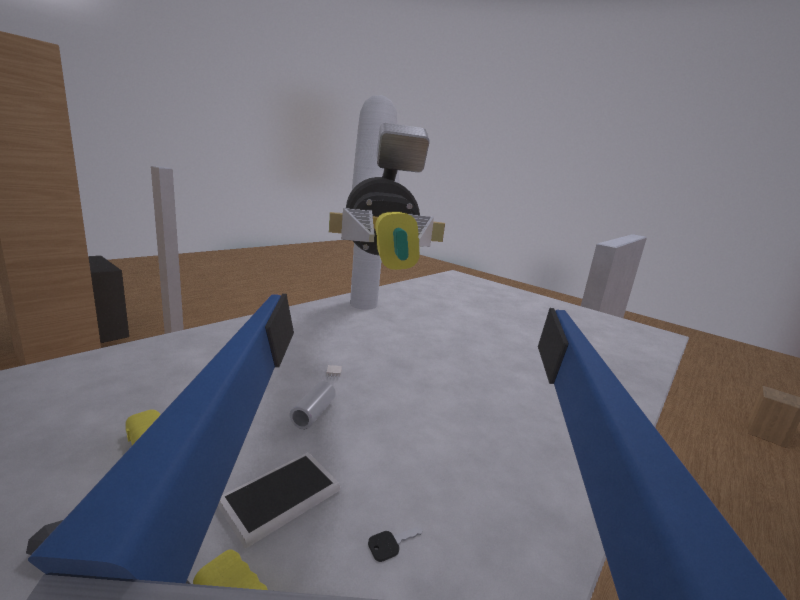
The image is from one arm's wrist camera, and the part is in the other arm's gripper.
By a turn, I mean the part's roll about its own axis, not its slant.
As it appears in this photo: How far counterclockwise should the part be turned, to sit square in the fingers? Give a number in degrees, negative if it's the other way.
-10
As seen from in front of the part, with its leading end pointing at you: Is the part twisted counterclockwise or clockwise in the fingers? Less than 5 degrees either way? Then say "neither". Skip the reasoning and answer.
Counterclockwise
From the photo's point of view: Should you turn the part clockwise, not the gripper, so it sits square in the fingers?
Yes
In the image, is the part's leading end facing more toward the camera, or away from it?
Toward
